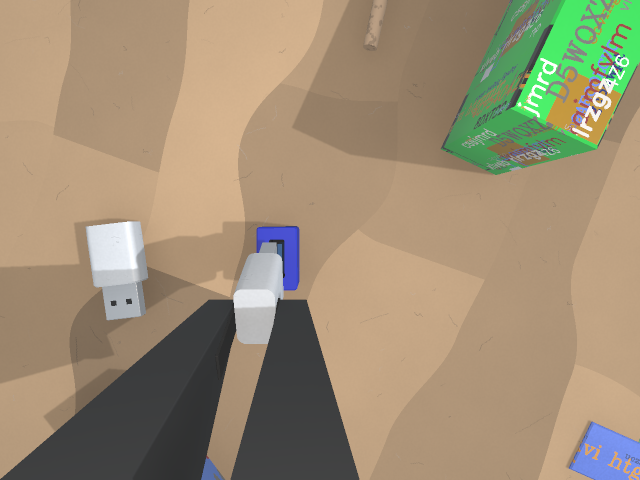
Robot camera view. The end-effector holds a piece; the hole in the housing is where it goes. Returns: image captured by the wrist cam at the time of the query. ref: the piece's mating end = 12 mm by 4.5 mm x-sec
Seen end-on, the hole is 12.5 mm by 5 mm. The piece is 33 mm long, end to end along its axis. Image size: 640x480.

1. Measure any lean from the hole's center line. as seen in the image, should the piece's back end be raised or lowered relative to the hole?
it should be raised.
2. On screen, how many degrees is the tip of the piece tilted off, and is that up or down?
20°, up
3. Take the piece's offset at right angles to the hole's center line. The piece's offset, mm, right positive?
-1.8 mm
